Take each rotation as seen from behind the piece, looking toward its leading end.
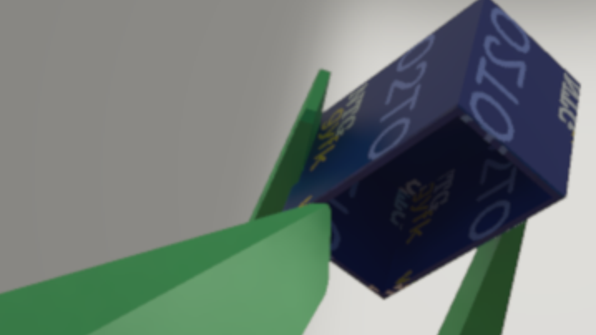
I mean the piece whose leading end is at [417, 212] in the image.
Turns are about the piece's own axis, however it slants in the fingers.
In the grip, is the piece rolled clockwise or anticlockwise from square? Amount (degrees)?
30 deg anticlockwise

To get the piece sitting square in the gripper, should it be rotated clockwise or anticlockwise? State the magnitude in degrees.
30 deg clockwise
